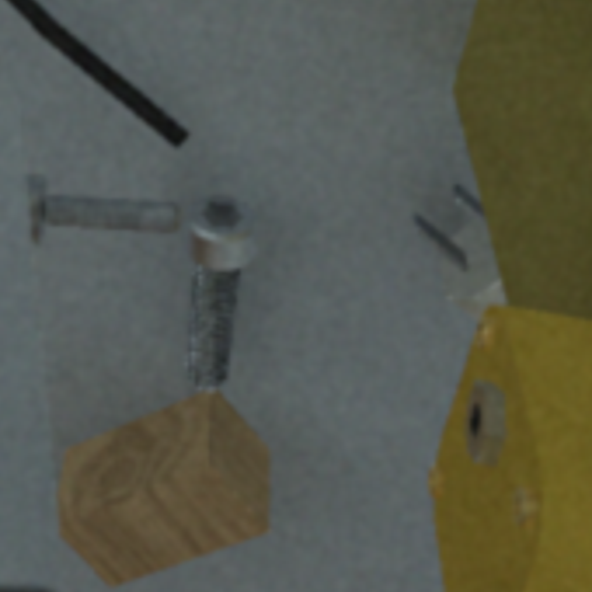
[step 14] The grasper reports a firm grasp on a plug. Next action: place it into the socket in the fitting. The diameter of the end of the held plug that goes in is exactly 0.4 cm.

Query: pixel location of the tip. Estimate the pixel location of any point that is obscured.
x=179, y=217

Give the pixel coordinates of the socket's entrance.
x=475, y=420

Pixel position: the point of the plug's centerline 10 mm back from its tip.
x=102, y=213

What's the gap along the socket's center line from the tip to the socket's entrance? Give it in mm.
41 mm

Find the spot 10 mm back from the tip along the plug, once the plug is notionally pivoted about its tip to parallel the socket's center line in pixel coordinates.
x=103, y=204

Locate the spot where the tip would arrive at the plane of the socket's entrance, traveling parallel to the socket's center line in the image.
x=508, y=274

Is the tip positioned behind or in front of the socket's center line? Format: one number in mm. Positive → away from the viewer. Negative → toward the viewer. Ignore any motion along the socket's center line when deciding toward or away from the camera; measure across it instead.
-9

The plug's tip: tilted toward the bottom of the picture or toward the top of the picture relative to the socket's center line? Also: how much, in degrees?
6° up

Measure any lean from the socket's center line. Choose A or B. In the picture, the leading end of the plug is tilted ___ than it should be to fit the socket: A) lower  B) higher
B
